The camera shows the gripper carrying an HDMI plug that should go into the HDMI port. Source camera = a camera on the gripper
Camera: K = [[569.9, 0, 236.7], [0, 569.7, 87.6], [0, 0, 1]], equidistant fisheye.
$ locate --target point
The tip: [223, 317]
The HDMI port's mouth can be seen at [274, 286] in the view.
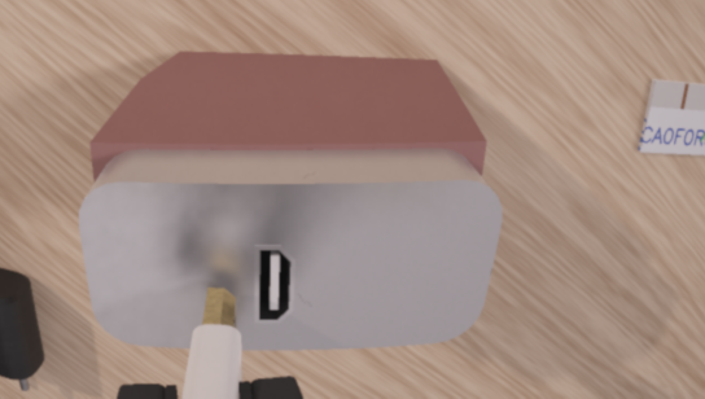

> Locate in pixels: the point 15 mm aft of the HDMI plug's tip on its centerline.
[215, 385]

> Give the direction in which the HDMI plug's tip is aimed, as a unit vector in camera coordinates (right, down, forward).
[0.06, -0.38, 0.92]

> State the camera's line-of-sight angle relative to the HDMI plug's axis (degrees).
46°

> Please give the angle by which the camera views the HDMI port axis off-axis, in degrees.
35°

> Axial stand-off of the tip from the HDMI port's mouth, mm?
2 mm

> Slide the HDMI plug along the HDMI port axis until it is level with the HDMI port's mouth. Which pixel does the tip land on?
[223, 310]

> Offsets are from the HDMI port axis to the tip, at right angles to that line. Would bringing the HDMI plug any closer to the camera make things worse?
No

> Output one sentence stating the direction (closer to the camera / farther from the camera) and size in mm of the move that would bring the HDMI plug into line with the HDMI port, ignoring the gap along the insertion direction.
Move it 6 mm closer to the camera.

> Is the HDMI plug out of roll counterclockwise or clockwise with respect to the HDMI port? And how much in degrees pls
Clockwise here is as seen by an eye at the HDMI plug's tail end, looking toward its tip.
0°

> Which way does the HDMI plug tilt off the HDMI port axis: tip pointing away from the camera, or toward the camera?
toward

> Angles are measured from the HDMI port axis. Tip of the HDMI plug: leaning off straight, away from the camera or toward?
Toward

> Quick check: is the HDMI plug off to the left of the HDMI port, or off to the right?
It's off to the left.
